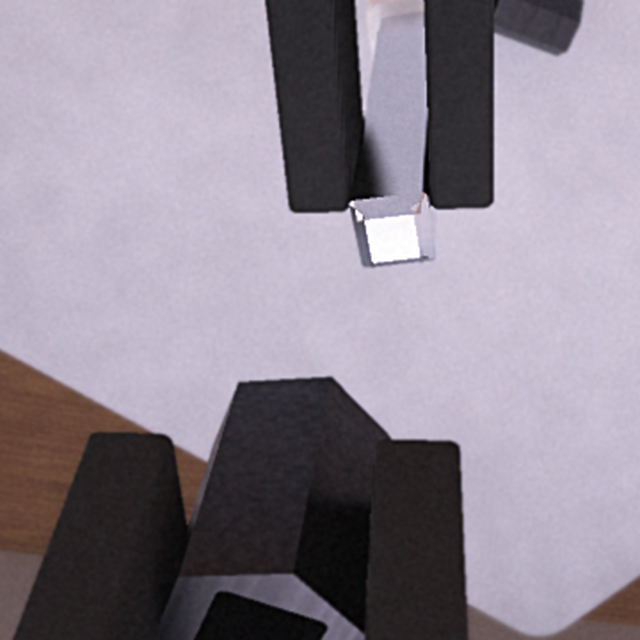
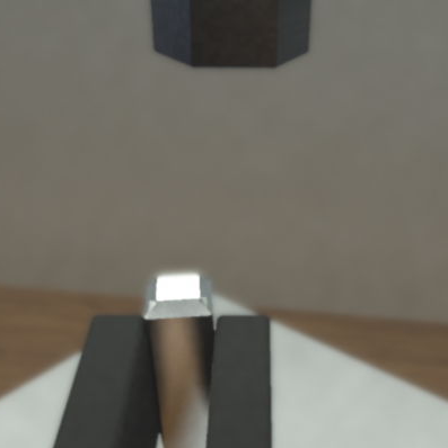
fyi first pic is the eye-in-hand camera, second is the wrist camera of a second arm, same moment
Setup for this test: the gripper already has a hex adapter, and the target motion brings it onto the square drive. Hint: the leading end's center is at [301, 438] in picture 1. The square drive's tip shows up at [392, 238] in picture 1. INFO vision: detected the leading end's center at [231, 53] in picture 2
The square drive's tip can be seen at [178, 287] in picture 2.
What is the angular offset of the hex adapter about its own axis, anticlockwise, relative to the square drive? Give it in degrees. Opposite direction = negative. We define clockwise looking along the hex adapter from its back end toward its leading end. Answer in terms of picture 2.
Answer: -31
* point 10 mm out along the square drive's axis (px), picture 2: [171, 223]

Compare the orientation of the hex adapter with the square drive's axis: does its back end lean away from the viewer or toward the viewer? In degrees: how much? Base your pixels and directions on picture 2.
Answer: 0 degrees

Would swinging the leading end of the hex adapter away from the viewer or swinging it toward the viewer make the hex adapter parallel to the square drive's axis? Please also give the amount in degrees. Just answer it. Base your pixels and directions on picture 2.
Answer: 0 degrees
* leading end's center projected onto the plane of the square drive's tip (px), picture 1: [328, 281]
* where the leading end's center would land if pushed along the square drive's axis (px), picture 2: [239, 266]
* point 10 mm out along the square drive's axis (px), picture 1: [388, 283]

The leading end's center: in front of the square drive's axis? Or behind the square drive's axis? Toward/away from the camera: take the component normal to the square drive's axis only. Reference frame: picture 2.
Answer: behind
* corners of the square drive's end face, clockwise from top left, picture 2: [151, 275], [205, 272], [206, 300], [149, 304]
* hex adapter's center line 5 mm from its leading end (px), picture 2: [231, 9]

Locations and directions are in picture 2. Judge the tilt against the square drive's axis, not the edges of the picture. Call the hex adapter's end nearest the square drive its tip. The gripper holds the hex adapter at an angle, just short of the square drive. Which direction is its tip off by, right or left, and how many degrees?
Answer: Left, 2 degrees
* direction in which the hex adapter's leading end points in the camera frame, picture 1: [0.09, -0.67, 0.74]
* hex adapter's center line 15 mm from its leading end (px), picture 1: [277, 546]
